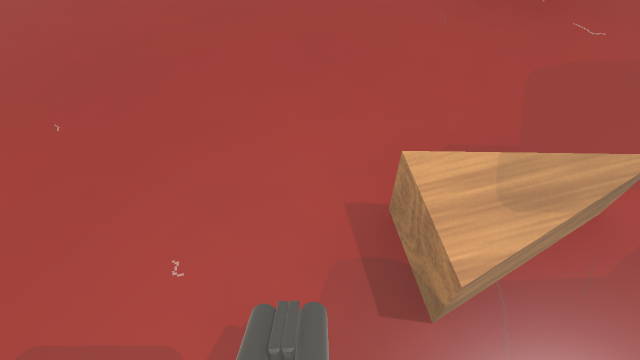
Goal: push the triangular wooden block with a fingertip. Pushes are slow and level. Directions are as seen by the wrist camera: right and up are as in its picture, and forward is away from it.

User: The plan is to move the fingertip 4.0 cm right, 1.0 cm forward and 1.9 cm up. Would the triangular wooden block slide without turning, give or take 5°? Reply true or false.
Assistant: true

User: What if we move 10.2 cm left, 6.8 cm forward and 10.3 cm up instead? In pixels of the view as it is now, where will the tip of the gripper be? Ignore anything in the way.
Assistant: [50, 18]

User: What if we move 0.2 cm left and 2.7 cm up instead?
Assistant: [281, 224]

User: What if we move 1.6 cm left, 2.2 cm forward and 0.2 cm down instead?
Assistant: [243, 315]

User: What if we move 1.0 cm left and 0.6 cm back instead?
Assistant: [246, 345]

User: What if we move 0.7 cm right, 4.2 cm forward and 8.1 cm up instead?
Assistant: [321, 54]

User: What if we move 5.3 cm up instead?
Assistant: [291, 117]
